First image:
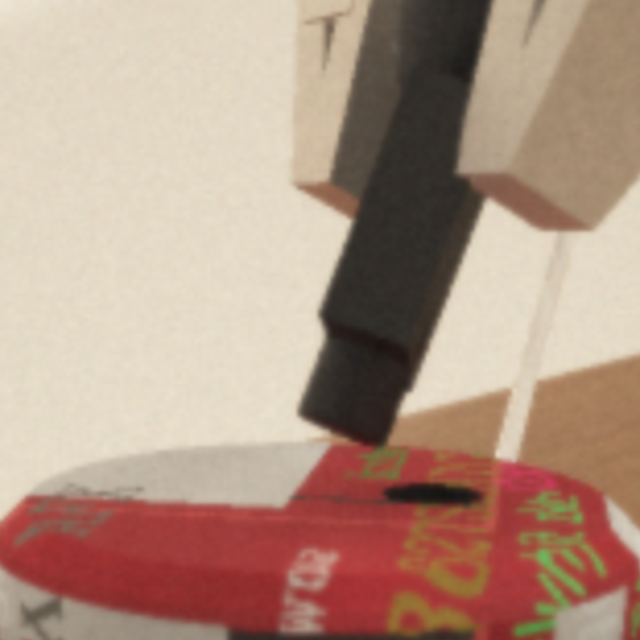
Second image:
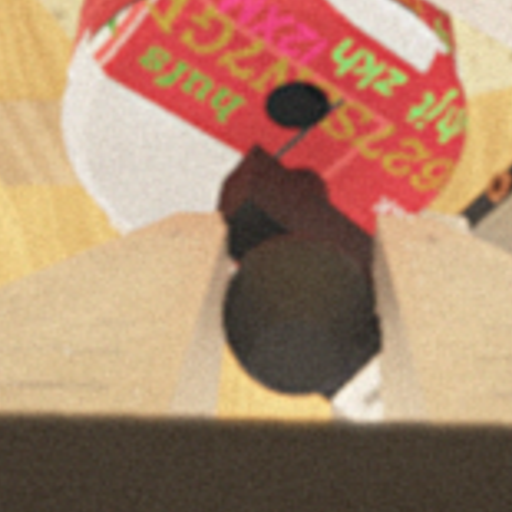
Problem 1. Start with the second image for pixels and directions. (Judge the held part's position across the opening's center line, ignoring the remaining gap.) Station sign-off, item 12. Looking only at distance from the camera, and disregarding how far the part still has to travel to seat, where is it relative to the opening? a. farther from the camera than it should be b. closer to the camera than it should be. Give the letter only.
a

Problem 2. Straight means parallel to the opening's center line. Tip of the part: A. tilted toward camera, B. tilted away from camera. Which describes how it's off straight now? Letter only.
B
